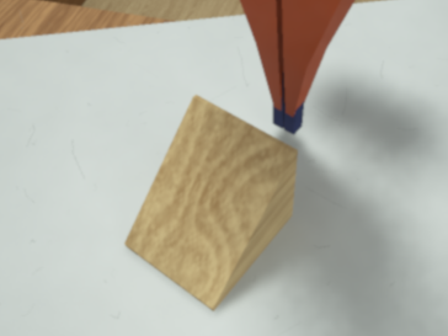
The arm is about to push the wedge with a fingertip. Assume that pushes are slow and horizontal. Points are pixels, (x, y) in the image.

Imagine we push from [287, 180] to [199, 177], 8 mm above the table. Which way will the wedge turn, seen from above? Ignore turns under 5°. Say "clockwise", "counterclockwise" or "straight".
counterclockwise
